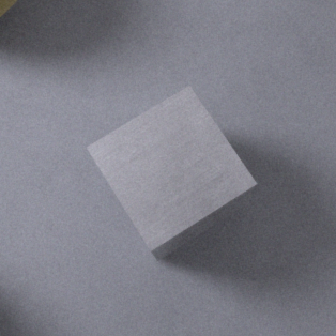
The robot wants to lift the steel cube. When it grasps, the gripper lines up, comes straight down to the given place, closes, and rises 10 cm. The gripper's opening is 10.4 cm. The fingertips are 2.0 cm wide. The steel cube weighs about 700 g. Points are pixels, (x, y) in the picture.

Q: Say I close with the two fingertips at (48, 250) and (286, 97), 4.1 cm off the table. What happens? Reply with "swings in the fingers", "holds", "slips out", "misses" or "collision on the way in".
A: holds
